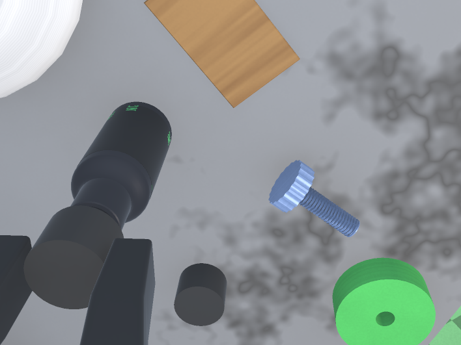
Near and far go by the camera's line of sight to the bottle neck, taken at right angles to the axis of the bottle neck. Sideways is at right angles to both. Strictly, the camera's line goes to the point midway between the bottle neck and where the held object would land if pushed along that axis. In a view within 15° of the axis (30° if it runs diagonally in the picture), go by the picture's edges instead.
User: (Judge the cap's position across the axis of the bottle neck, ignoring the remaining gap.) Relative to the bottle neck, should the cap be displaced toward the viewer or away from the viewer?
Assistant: Away from the viewer
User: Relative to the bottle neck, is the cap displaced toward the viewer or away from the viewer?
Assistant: Toward the viewer
